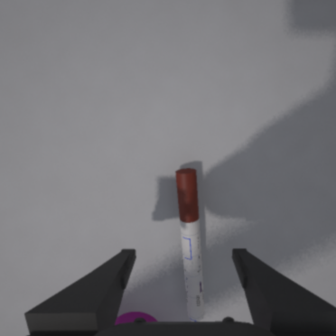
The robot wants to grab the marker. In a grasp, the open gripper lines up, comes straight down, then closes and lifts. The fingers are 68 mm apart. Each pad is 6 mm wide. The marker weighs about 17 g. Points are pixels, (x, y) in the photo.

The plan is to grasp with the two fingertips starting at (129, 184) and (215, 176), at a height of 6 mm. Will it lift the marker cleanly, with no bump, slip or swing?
Yes.
